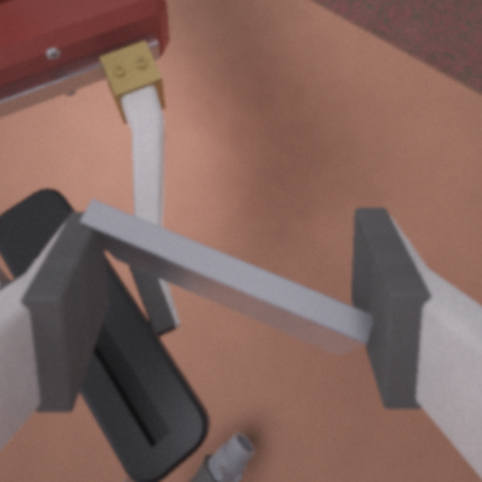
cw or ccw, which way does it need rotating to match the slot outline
cw
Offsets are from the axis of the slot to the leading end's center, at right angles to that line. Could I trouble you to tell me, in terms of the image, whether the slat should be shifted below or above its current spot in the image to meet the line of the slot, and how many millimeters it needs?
Below, 8 mm
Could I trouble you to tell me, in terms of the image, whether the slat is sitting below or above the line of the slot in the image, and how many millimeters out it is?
Above, 8 mm
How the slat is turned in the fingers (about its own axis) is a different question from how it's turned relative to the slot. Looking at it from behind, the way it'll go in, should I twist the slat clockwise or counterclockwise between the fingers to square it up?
counterclockwise
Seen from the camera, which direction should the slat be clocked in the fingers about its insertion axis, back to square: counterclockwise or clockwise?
counterclockwise
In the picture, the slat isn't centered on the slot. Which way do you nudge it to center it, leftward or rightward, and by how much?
Leftward, 35 mm
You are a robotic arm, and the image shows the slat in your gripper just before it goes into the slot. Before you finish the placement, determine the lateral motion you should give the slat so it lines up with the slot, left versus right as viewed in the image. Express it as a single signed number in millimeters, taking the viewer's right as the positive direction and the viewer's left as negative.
-35 mm
